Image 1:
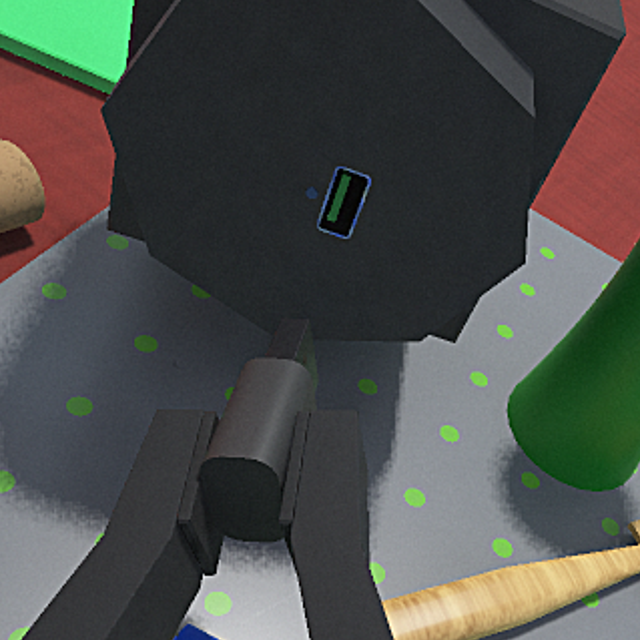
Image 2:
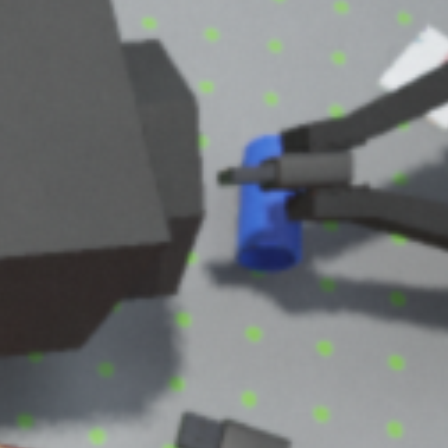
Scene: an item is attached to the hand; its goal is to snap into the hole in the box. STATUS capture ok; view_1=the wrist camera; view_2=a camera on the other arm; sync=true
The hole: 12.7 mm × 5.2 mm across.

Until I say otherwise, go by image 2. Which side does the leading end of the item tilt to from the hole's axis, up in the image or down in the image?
up
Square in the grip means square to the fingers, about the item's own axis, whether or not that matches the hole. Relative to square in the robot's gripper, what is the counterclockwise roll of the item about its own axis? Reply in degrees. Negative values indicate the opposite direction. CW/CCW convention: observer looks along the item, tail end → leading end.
0
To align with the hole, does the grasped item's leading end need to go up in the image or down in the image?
up
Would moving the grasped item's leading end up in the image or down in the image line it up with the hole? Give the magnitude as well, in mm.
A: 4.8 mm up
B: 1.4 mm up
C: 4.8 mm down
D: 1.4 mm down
A
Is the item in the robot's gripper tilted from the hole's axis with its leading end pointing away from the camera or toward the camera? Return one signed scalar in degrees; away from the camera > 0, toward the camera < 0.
7
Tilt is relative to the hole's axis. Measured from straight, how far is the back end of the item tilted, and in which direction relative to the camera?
7°, toward the camera
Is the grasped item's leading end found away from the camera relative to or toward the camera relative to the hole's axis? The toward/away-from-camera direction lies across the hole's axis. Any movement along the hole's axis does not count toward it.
away
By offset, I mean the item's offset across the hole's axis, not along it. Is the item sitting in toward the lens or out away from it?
out
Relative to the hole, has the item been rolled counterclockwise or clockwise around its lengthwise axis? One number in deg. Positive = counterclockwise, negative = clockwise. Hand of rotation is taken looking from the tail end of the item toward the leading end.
23
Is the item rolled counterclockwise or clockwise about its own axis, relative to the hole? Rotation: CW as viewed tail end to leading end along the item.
counterclockwise
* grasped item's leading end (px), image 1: [300, 350]
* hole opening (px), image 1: [343, 203]
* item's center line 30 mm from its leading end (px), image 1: [249, 488]
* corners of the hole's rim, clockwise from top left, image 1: [338, 167], [369, 178], [347, 237], [318, 227]
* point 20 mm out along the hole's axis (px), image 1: [326, 279]
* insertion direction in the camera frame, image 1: [0.03, -0.75, 0.66]
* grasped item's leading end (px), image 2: [224, 176]
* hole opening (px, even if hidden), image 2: [142, 167]
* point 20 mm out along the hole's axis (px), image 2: [212, 161]
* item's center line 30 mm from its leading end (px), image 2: [332, 170]
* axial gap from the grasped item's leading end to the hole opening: 27.2 mm
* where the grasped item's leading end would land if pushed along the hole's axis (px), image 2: [132, 185]
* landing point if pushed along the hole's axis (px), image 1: [325, 242]
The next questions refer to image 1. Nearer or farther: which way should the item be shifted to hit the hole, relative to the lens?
Nearer
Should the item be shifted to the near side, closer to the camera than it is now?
Yes
